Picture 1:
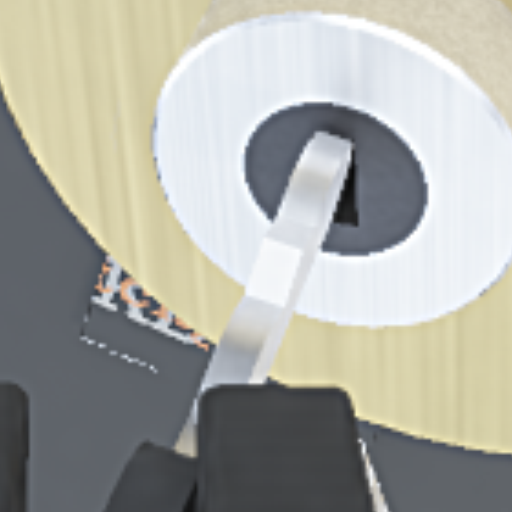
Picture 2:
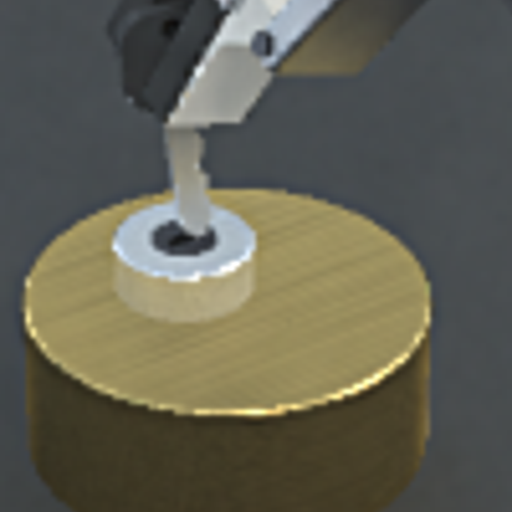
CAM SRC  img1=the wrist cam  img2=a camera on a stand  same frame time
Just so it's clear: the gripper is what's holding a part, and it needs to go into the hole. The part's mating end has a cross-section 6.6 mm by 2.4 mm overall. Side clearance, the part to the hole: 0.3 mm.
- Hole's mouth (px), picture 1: [334, 180]
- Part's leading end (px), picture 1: [333, 147]
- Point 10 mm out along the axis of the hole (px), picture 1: [294, 281]
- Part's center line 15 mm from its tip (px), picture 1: [259, 320]
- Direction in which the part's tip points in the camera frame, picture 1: [0.31, -0.56, 0.77]
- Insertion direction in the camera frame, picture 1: [0.27, -0.47, 0.84]
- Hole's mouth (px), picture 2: [184, 238]
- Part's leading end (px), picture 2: [198, 232]
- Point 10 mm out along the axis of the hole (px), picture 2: [183, 192]
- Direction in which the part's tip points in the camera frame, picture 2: [0.10, 0.78, 0.61]
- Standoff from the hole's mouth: 0 mm
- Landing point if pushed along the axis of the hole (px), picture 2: [198, 233]
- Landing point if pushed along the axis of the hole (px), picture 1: [334, 144]
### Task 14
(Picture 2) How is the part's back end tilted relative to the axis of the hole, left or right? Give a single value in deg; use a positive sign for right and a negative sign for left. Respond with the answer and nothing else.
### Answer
-7
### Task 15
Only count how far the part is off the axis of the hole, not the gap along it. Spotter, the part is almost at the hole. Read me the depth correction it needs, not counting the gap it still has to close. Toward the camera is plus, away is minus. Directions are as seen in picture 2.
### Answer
+2 mm
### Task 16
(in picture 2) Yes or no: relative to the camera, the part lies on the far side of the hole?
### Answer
Yes
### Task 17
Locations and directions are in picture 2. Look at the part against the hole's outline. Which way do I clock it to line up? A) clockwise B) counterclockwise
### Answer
B
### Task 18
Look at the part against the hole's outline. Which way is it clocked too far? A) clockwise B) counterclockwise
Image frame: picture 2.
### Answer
A
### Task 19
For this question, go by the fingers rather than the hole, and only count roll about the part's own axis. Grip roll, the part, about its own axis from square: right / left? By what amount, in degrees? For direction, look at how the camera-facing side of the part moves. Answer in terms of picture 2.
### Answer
2° left
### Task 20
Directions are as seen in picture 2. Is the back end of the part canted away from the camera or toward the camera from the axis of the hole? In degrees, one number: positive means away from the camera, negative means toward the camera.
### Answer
-1
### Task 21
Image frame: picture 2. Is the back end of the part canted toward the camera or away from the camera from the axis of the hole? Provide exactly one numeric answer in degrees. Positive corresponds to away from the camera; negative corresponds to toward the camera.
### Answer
-1
